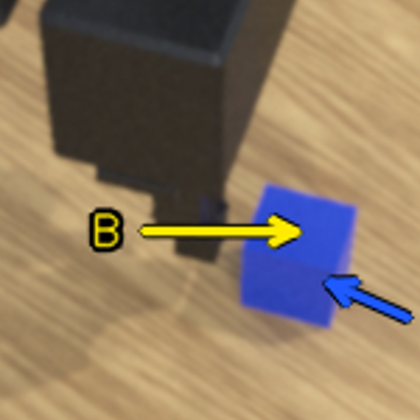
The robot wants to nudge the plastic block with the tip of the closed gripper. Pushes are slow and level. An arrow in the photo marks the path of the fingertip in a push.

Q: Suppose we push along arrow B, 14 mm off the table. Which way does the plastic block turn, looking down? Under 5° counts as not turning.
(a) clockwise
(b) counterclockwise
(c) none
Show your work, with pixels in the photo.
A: The push goes from (144, 231) to (295, 231).
In the photo, it goes mostly right.
The center of mass is at (298, 256). Projected to the push's height, it's at (297, 264).
The push's line passes above the center of mass.
Pushing right, above the center of mass, turns it clockwise.
Answer: a
